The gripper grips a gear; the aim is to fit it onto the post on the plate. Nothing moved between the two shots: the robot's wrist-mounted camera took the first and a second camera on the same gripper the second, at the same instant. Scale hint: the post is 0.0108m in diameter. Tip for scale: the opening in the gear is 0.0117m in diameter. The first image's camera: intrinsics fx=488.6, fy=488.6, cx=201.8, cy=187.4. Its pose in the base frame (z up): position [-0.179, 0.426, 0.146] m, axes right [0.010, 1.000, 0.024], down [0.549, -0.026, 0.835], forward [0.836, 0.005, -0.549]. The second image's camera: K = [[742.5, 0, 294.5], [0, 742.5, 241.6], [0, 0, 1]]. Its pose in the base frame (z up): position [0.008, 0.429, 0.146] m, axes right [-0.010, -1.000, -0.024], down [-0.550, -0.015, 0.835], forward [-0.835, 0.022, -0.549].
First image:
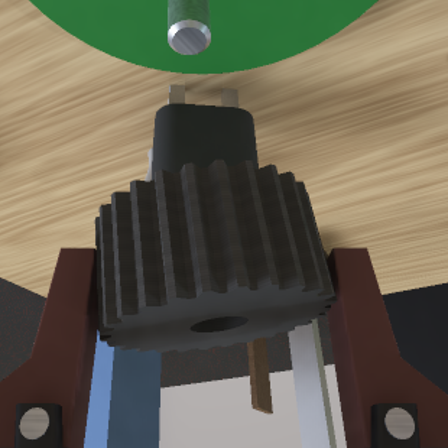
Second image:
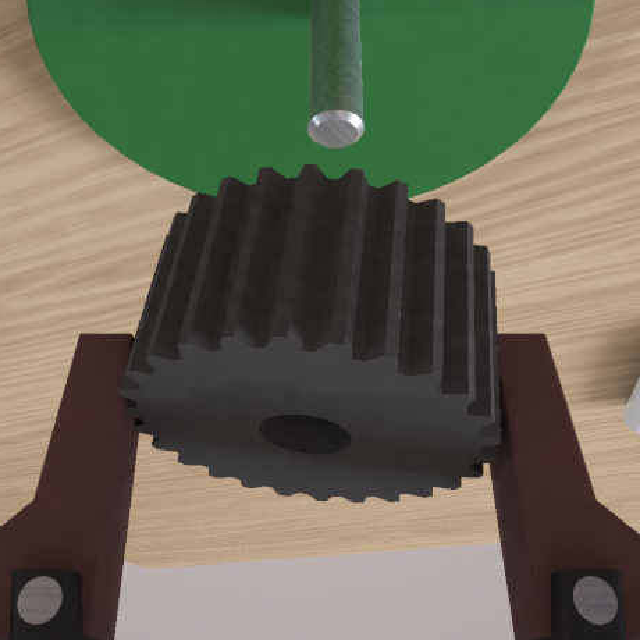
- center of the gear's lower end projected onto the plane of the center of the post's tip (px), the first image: (199, 85)
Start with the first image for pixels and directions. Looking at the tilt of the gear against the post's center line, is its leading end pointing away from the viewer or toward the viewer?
toward
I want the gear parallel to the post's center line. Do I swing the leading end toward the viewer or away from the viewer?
away
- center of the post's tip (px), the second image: (335, 134)
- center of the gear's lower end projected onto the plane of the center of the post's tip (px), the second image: (326, 76)
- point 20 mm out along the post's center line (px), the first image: (190, 101)
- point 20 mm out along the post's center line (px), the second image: (336, 219)
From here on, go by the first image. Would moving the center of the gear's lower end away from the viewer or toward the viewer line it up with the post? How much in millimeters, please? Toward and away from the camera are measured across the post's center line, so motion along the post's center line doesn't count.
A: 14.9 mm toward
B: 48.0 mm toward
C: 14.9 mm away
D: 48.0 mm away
A
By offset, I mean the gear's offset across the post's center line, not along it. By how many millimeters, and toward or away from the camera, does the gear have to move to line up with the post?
14.9 mm toward the camera.
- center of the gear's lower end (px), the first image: (202, 217)
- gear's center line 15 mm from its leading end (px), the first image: (212, 281)
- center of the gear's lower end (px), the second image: (326, 278)
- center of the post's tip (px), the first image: (189, 41)
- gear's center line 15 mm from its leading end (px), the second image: (313, 371)
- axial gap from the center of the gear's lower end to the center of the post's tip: 41.0 mm
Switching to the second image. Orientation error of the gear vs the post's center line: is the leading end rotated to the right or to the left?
right
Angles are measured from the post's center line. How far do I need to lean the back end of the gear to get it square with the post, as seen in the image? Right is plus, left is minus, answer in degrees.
6°
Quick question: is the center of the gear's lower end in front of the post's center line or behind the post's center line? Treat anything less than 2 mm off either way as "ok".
in front
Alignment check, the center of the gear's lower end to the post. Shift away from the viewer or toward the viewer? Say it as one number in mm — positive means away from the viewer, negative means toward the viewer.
15.0
